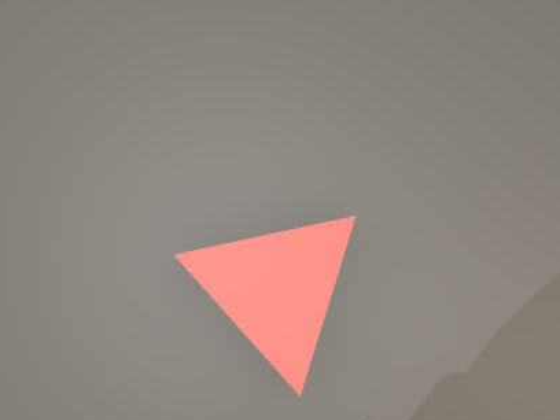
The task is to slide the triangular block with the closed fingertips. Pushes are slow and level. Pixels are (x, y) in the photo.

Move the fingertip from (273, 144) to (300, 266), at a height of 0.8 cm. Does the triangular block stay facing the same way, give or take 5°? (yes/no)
no

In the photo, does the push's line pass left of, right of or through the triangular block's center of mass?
Right of it

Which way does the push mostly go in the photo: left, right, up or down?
down
